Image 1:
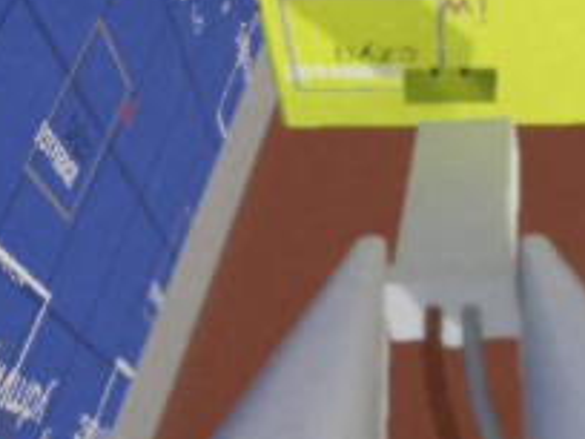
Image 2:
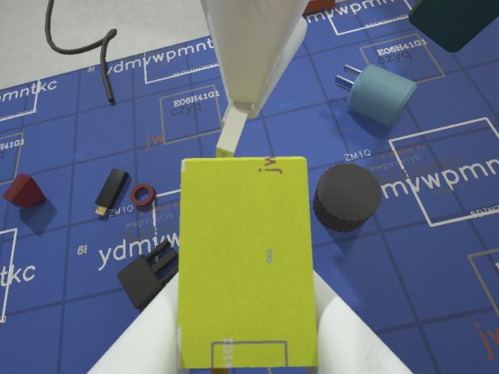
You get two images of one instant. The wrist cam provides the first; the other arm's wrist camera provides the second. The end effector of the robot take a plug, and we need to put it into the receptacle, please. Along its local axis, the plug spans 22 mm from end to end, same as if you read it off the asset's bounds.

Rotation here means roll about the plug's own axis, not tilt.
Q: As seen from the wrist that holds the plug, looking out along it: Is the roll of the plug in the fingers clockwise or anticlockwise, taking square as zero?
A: Anticlockwise

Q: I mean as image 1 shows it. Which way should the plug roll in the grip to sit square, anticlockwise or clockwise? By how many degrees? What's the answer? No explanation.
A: Clockwise, 7 deg
